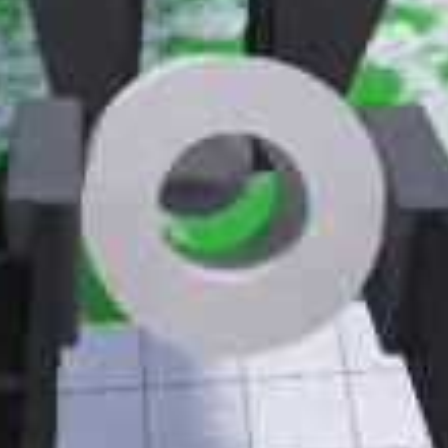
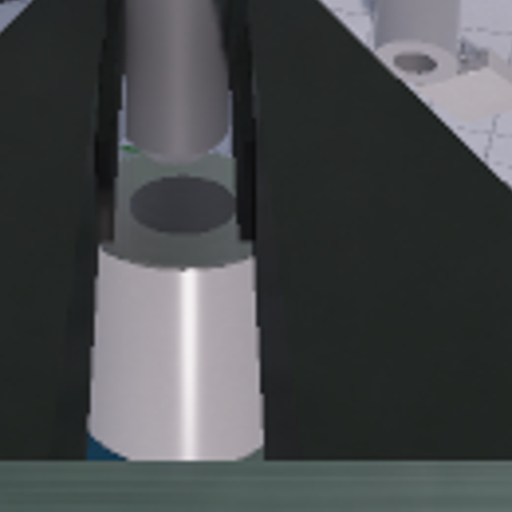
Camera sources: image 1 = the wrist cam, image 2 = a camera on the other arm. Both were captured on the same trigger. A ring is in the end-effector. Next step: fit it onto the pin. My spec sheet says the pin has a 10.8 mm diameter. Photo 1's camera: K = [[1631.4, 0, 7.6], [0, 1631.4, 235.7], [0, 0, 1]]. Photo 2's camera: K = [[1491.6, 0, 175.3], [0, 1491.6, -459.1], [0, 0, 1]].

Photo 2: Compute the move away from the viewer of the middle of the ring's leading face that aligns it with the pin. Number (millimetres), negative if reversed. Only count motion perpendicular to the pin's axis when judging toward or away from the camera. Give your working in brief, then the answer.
Leading end at (183, 204), pin at (175, 147)
Gap along the axis ≈ 7.1 mm
Pushed straight on, it lands at (183, 140)
Its miss has a component of 7.5 px away from the viewer
Scale that way ≈ 4.83 px/mm
Offset = 7.5 / 4.83 = 1.6 mm
Answer: -1.6
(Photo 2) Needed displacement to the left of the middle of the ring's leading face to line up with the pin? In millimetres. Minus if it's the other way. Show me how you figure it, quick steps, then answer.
Leading end at (183, 204), pin at (175, 147)
Gap along the axis ≈ 7.1 mm
Pushed straight on, it lands at (183, 140)
Its miss has a component of 7.3 px to the right
Scale that way ≈ 9.62 px/mm
Offset = 7.3 / 9.62 = 0.8 mm
Answer: 0.8
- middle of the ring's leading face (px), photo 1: (210, 185)
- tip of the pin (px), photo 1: (196, 162)
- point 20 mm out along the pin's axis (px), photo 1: (215, 178)
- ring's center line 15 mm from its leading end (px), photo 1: (225, 200)
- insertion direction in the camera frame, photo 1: [0.04, -0.11, 0.99]
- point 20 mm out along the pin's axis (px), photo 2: (175, 329)
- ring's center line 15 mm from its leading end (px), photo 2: (183, 338)
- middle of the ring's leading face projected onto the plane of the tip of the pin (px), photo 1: (203, 179)
